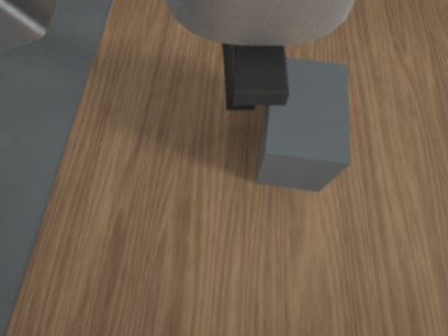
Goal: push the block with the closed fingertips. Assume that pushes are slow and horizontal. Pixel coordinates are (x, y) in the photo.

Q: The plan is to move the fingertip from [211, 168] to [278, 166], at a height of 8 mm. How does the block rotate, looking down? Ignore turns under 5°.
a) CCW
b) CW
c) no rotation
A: a
